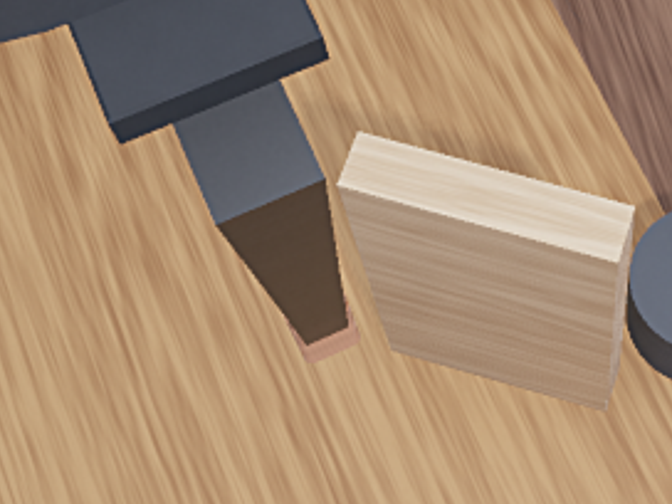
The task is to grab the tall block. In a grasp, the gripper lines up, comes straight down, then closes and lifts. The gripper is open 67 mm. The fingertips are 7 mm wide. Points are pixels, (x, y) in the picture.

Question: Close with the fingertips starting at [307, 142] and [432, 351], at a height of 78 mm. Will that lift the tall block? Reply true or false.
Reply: false
